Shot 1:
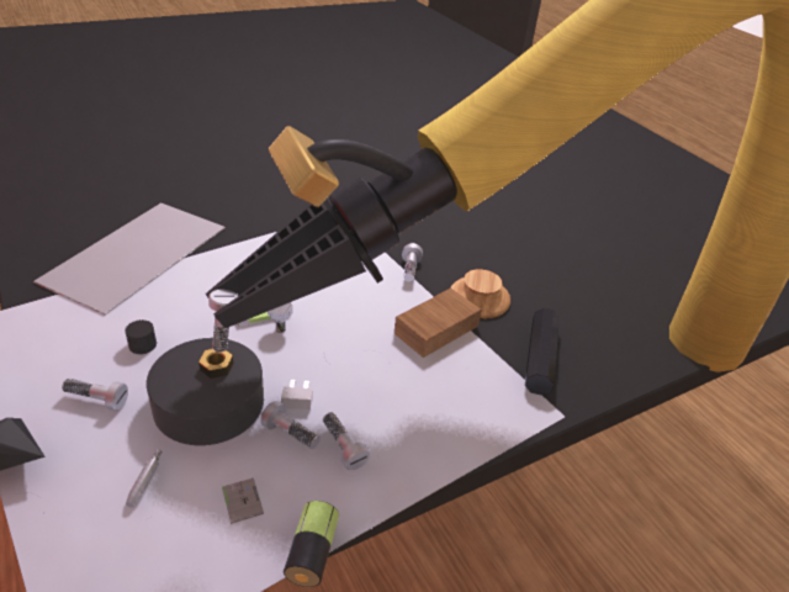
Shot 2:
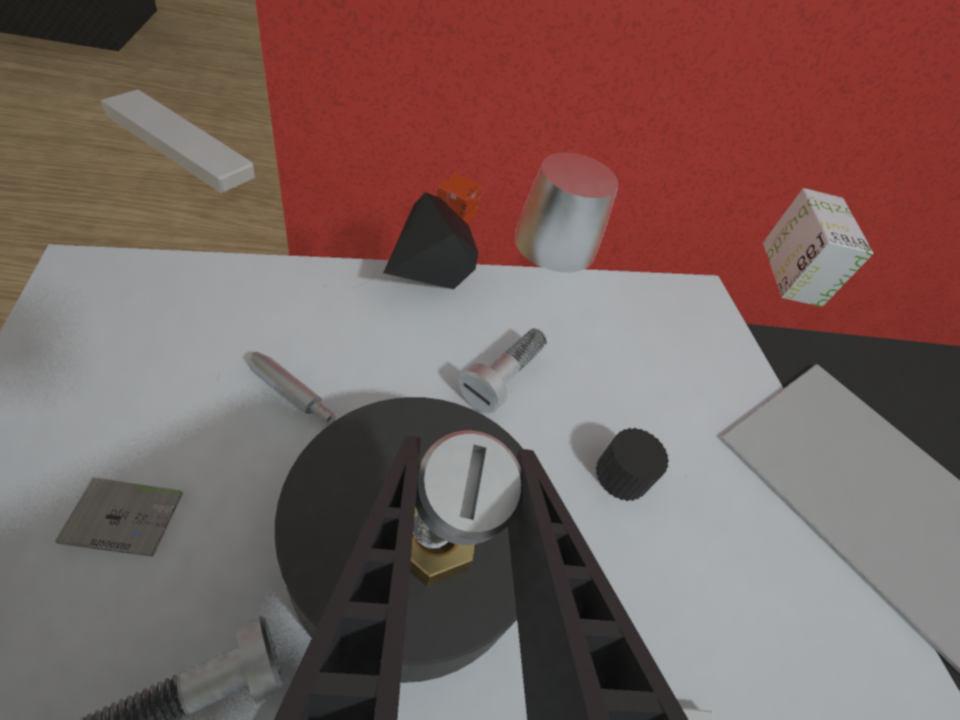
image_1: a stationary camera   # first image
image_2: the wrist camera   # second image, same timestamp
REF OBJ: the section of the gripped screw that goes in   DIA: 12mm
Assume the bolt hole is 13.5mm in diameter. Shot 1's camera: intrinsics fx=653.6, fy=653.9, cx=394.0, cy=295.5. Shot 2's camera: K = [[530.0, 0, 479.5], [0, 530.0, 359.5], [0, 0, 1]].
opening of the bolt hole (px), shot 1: [215, 358]
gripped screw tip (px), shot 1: [219, 348]
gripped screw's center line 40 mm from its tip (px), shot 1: [223, 306]
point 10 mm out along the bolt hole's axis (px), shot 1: [214, 349]
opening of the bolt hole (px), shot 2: [437, 530]
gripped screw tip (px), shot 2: [432, 526]
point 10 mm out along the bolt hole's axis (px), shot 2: [441, 518]
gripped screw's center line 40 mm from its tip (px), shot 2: [463, 492]
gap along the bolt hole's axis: 12.2 mm
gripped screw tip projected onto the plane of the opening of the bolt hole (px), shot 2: [428, 542]
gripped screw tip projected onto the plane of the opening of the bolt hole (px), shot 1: [221, 359]
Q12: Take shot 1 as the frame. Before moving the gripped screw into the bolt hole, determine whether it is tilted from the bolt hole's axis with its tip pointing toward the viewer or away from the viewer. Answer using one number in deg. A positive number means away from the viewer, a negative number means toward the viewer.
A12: -7
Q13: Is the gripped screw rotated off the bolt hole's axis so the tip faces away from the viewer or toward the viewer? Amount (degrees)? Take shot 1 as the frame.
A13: toward, 7°
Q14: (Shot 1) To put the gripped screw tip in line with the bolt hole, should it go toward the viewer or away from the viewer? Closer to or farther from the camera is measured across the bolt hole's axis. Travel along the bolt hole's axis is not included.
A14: away
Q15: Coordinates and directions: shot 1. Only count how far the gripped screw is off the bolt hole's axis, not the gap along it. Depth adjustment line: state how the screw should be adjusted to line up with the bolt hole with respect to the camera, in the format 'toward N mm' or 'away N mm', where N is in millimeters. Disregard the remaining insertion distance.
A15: away 2.0 mm
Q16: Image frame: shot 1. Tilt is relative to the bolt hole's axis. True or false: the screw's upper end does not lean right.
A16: false
